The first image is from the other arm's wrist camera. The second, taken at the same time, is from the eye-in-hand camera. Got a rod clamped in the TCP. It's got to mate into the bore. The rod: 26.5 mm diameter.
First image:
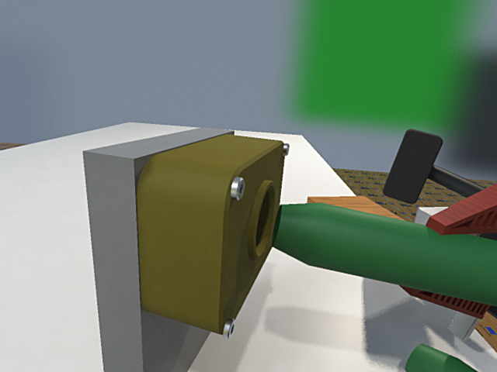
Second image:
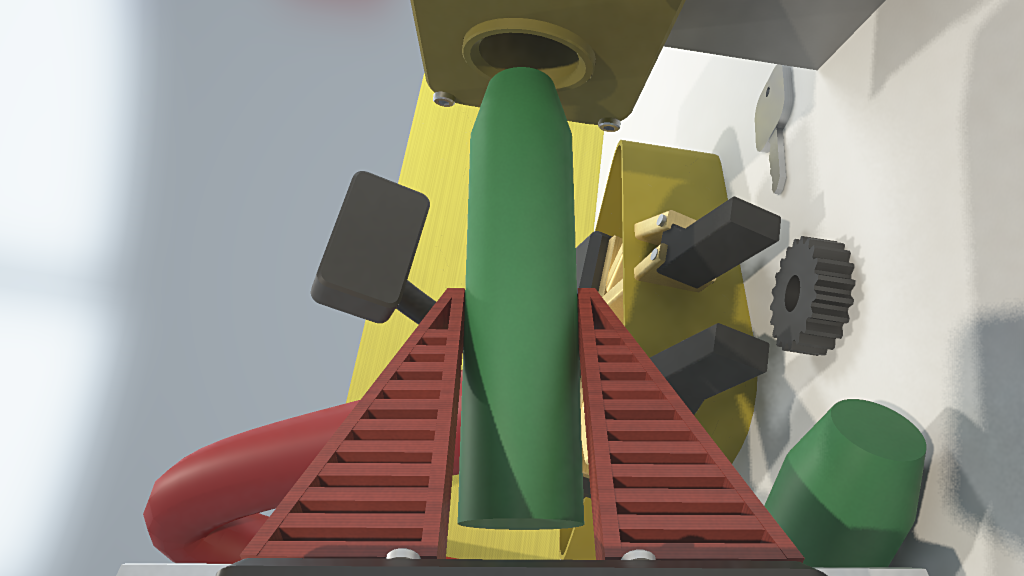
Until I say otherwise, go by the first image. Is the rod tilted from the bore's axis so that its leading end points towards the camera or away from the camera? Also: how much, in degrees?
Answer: 16° towards

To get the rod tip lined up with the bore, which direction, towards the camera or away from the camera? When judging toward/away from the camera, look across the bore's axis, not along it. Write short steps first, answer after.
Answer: The first image: leading end at [276, 225], bore at [266, 220]
The second image: leading end at [521, 89], bore at [527, 63]
Let g be the gap along the axis, d the offset away from the first image's camera, and s the offset downward in the first image
s ≈ 1.0 mm
In the first image it looks 4.7 mm out along the axis: 0.98 g + 0.2 d = 4.7
In the second image it looks 6.8 mm out along the axis: 0.9 g - 0.41 d + 0.17 s = 6.8
Solving: g = 5.6 mm, d = -3.9 mm
Answer: Away

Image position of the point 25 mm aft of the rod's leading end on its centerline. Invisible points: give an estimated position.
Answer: [335, 238]

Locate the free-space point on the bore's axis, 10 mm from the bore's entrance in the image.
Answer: [288, 225]

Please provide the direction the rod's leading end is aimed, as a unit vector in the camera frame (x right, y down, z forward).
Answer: [-0.98, -0.21, 0.01]

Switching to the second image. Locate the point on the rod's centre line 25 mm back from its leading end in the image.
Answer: [521, 169]

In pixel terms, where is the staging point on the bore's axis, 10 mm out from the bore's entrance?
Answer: [522, 98]

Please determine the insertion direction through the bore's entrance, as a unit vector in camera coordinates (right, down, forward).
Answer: [0.15, -0.98, 0.16]

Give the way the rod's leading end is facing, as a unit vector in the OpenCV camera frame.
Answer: [0.01, -0.92, 0.39]

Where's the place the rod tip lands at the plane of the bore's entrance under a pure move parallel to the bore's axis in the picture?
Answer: [524, 70]

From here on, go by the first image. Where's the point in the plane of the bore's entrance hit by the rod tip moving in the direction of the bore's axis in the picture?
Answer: [263, 222]

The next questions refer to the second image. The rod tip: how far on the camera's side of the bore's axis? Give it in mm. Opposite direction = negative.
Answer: -4.1

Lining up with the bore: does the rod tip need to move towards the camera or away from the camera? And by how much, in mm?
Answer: 4.1 mm towards

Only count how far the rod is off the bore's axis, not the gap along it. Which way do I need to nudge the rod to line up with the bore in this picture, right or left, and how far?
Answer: Right, 0.6 mm

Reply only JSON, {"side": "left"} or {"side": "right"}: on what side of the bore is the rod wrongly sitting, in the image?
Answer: {"side": "left"}

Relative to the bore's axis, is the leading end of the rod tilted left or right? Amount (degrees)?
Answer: 7° left

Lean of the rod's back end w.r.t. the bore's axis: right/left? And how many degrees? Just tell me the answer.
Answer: 7° right
